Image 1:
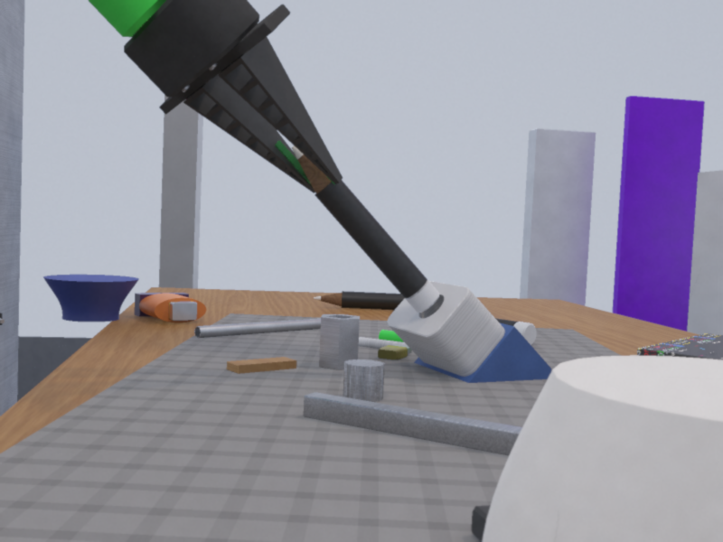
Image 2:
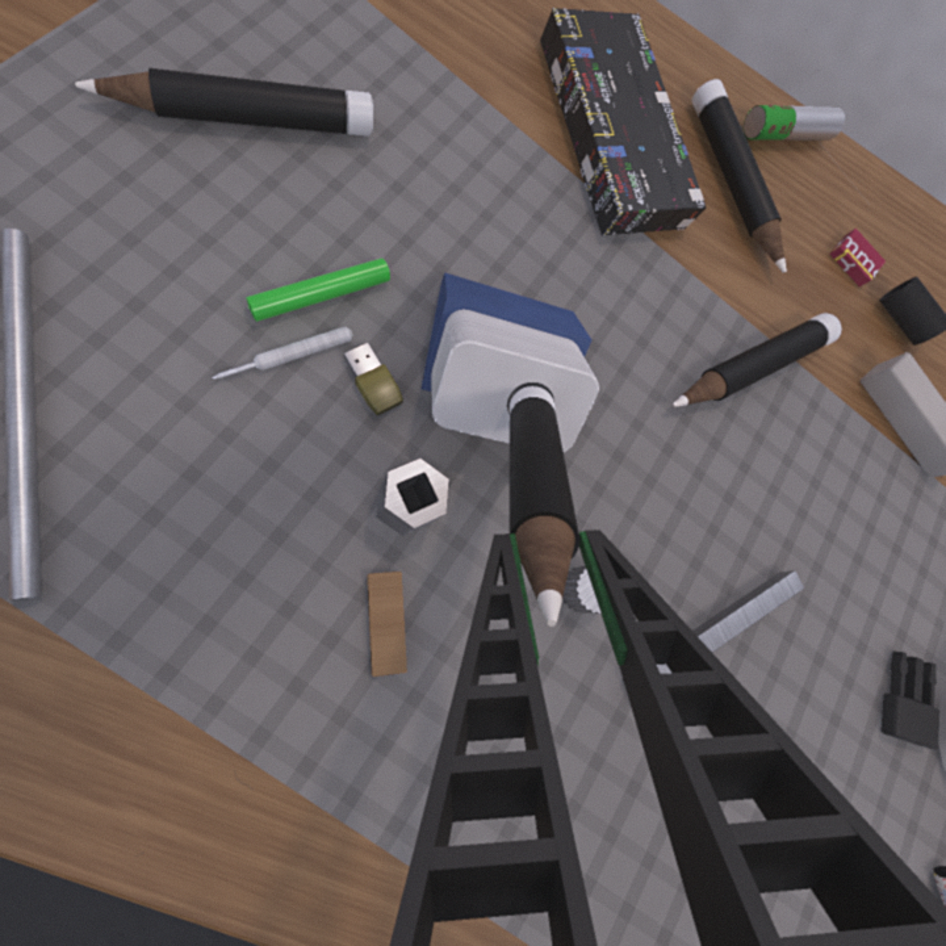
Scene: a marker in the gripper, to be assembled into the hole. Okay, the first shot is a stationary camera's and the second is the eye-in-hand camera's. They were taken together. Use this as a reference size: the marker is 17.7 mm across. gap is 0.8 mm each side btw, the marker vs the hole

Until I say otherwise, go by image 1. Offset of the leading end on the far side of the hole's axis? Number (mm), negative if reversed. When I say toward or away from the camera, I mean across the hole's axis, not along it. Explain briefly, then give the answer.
Image 1: leading end at (428, 303), hole at (431, 306)
Image 2: leading end at (531, 406), hole at (530, 403)
Let g be the gap along the axis, d the offset away from image 1's camera, and s the offset to the right in image 1
s ≈ 0.0 mm
In image 1 it looks 2.3 mm out along the axis: 0.9 g + 0.43 d = 2.3
In image 2 it looks 1.3 mm out along the axis: 0.49 g - 0.7 d - 0.52 s = 1.3
Solving: g = 2.6 mm, d = -0.1 mm
=> -0.1
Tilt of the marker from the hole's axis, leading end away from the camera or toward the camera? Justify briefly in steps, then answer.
If it were straight, the marker would be seen about 65° from end-on
It's seen about 75° from end-on
Its rear end leans 75 - 65 = 10° away from the camera, so its leading end points toward the camera
=> toward
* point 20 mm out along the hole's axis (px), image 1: (410, 283)
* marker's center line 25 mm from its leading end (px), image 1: (402, 272)
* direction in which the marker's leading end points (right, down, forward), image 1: [0.65, 0.74, 0.18]
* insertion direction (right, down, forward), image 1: [0.64, 0.68, 0.35]
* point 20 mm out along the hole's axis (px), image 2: (538, 428)
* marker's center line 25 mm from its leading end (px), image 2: (534, 432)
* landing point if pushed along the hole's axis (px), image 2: (530, 403)
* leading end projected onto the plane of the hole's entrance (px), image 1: (431, 306)
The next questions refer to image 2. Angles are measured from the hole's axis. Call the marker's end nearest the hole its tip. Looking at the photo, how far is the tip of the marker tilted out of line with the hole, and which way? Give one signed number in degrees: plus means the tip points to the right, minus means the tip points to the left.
5°
